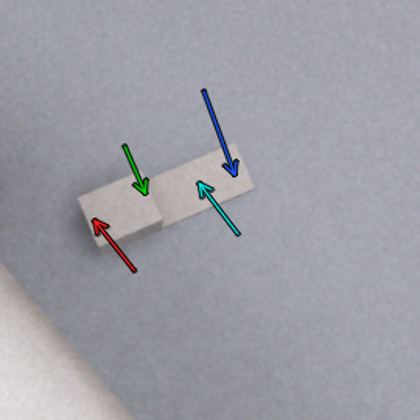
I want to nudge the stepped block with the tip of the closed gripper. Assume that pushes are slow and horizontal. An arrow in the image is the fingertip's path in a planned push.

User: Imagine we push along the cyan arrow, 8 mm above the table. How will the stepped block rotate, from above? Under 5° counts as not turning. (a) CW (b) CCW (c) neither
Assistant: b
